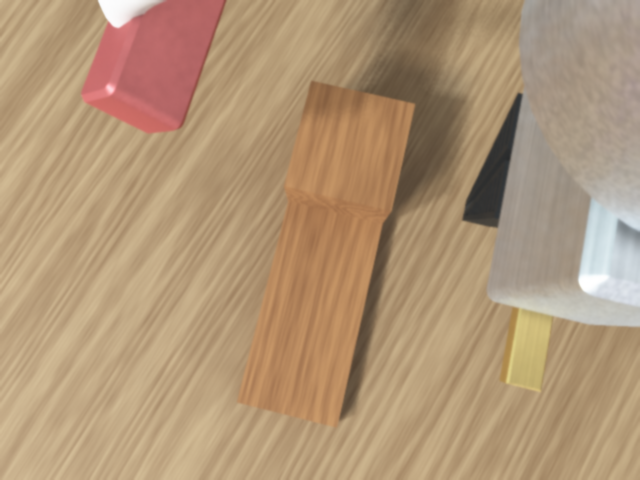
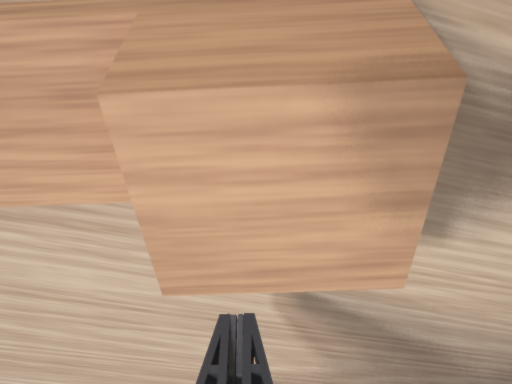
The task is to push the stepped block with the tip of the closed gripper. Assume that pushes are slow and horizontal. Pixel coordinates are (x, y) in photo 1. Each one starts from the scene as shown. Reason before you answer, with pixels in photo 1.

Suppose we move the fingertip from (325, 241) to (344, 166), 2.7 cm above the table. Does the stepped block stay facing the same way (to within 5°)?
Center of mass: (335, 208)
Looking along the push, its line passes 0.1 cm left of the center of mass.
That leaves almost no lever to turn it.
Answer: Yes

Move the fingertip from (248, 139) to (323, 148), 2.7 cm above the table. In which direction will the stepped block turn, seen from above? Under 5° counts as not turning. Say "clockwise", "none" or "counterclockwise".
Center of mass: (335, 208)
Looking along the push, its line passes 2.3 cm left of the center of mass.
Pushing on the left turns it clockwise.
Answer: clockwise

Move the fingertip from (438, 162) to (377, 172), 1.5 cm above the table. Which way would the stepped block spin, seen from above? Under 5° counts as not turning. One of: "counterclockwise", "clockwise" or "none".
Center of mass: (335, 208)
Looking along the push, its line passes 1.4 cm right of the center of mass.
Pushing on the right turns it counterclockwise.
Answer: counterclockwise

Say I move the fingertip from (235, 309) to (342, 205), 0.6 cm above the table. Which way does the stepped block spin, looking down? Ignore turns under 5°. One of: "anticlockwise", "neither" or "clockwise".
Center of mass: (335, 208)
The line of the push goes through the center of mass.
The fingertip meets that side 58° from head-on, so it slides along it, and the force ends up right of the center of mass.
That turns it counterclockwise.
Answer: anticlockwise

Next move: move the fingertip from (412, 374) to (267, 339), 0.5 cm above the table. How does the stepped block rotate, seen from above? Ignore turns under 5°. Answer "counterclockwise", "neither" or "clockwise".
Center of mass: (335, 208)
Looking along the push, its line passes 6.5 cm left of the center of mass.
Pushing on the left turns it clockwise.
Answer: clockwise
